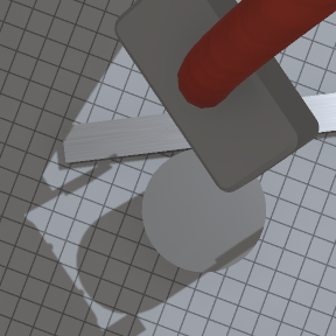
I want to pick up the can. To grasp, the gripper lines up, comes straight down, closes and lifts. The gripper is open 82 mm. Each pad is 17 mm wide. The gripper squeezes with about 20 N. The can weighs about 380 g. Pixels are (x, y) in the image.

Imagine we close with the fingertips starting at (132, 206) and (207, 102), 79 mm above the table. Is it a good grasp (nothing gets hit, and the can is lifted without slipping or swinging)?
No.
